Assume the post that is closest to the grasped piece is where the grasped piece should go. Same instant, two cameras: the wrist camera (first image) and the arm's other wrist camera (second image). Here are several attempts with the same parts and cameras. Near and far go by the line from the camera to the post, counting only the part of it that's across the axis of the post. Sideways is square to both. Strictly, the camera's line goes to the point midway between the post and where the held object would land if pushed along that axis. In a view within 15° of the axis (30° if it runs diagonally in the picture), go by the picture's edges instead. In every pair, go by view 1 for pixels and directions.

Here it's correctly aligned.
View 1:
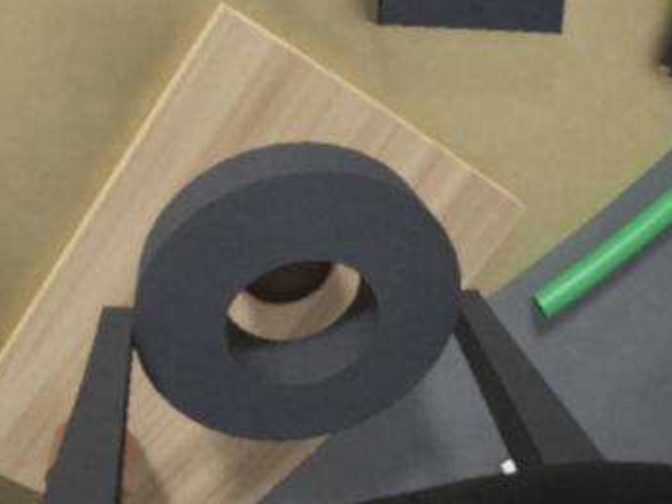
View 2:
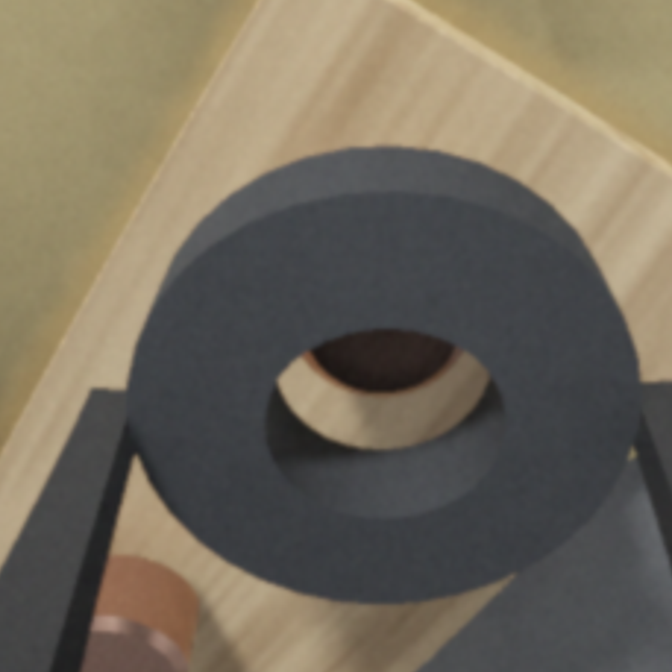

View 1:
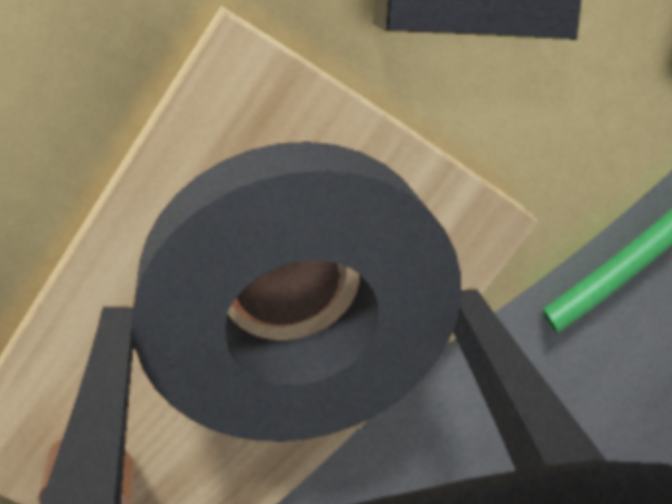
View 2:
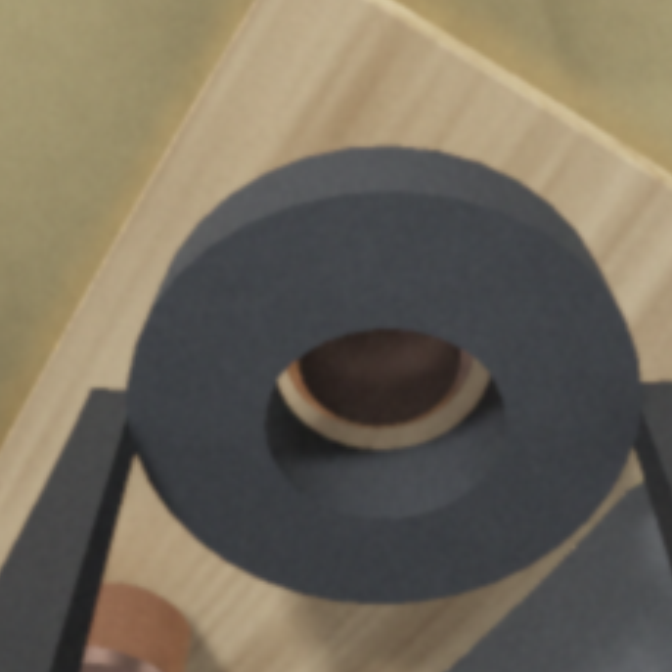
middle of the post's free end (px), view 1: (287, 282)
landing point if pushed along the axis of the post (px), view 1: (290, 282)

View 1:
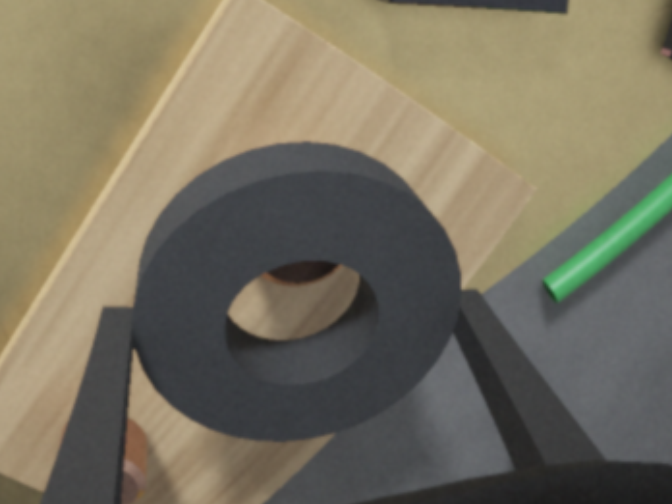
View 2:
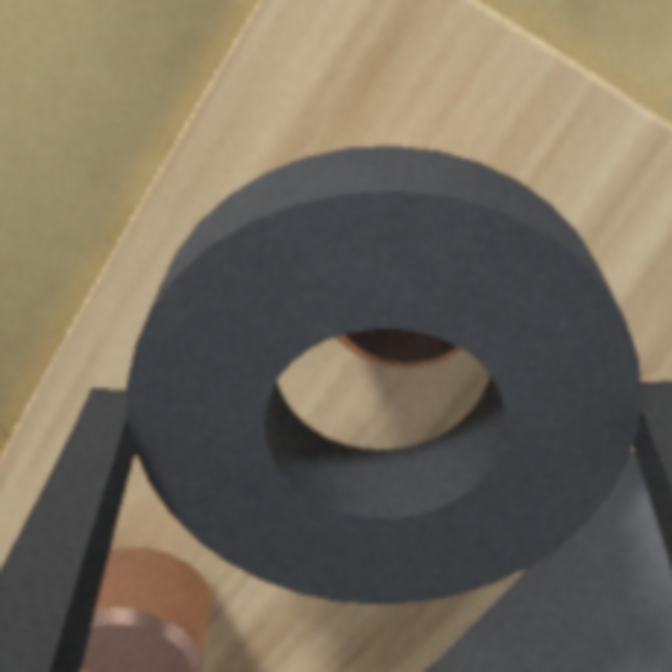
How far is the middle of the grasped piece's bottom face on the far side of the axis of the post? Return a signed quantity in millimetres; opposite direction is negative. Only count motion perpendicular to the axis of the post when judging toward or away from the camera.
3.7
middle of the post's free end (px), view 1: (303, 239)
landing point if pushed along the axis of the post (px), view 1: (283, 263)

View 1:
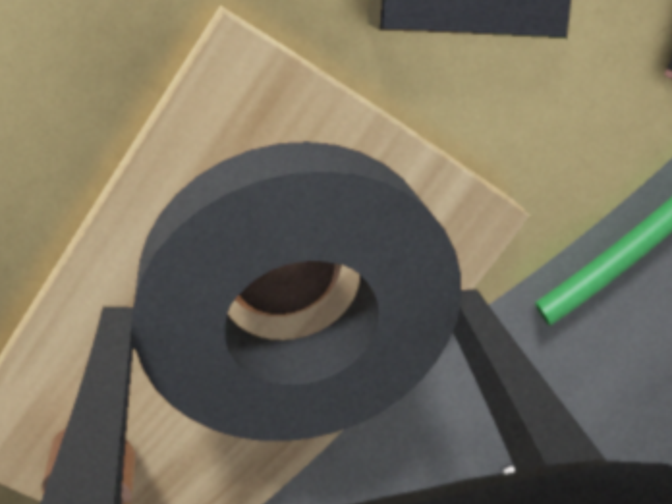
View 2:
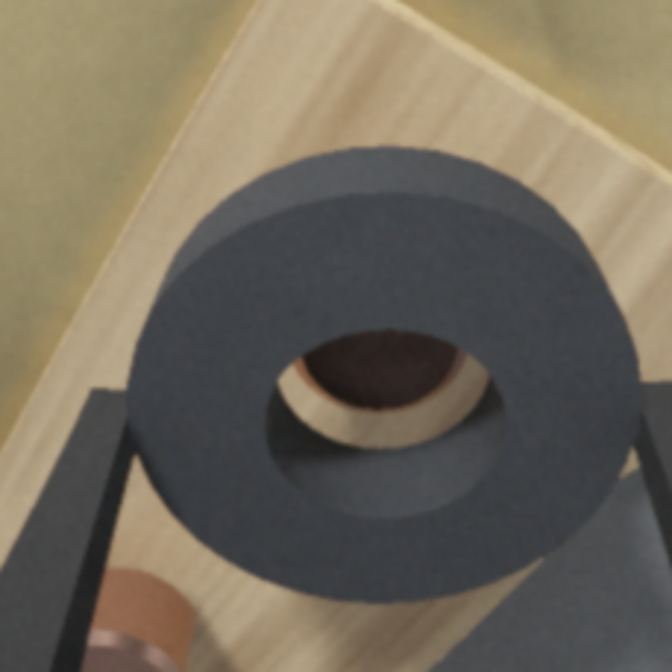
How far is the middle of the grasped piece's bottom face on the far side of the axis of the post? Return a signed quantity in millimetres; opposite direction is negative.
-0.5
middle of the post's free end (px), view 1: (284, 273)
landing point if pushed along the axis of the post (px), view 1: (286, 270)

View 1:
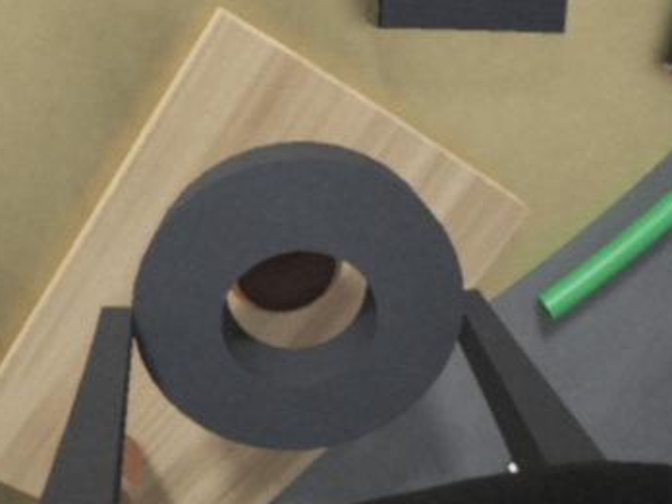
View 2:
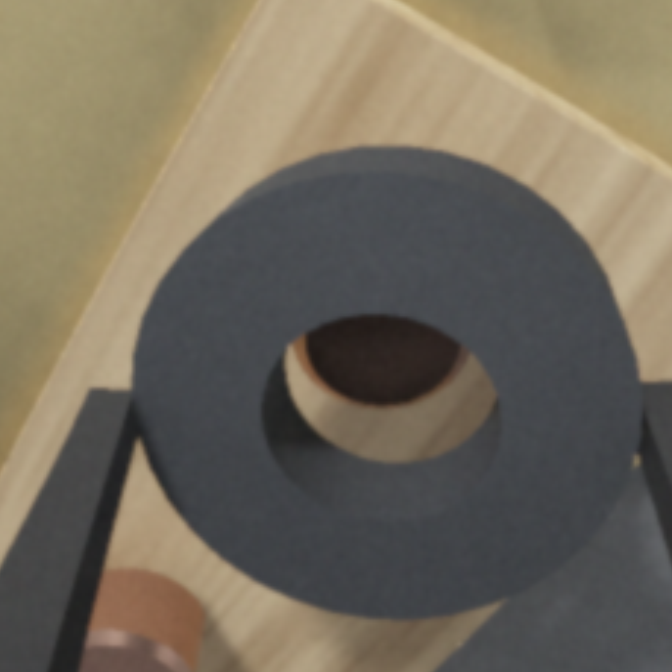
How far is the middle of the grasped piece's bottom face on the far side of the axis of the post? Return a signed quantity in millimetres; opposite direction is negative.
0.7
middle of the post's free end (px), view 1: (286, 270)
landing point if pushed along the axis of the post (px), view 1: (291, 272)
